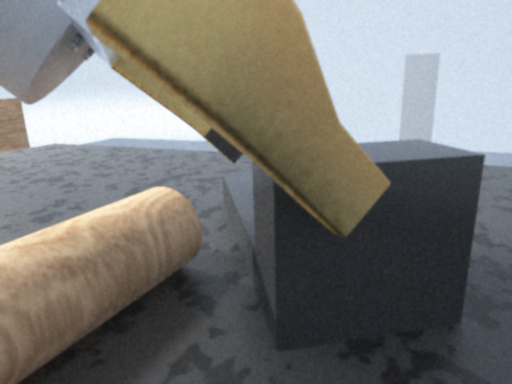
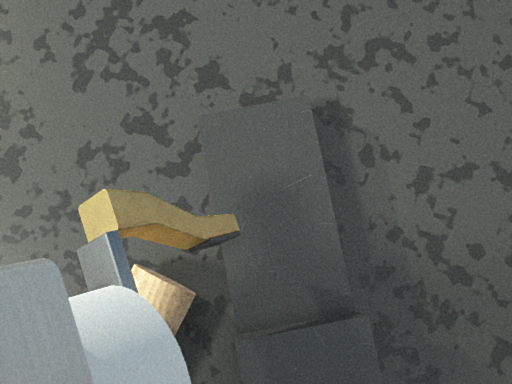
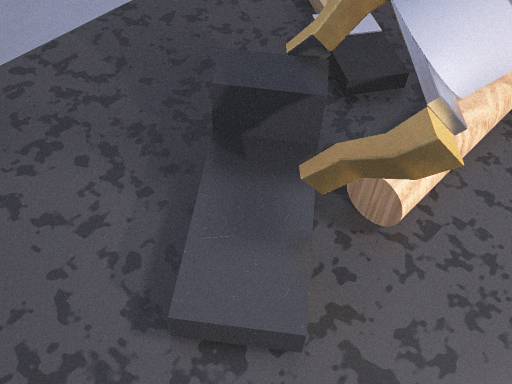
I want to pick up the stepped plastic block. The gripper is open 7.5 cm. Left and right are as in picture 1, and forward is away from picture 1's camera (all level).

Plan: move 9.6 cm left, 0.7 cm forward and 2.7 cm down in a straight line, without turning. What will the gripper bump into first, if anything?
The stepped plastic block
